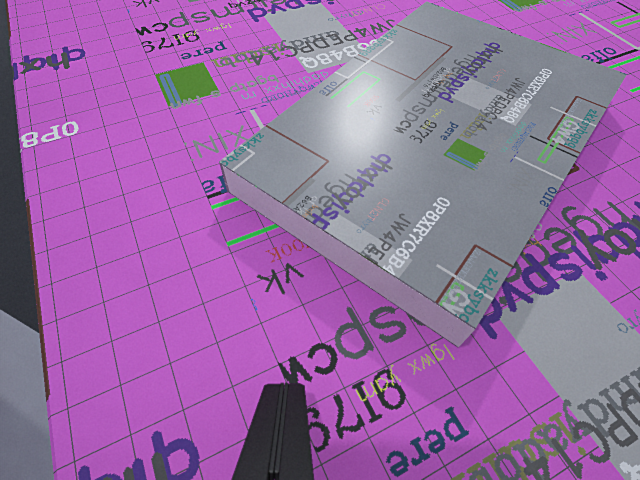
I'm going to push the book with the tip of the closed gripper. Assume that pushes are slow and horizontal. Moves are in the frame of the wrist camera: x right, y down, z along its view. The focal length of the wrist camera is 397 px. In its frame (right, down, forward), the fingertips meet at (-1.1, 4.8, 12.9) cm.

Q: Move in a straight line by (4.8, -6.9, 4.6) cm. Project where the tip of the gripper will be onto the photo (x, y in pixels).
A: (401, 193)

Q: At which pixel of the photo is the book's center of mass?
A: (438, 129)

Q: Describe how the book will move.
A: It slides along with almost no turn.

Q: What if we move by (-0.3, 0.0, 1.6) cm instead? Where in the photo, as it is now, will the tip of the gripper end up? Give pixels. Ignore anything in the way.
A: (279, 371)

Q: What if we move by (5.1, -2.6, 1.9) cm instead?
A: (426, 300)
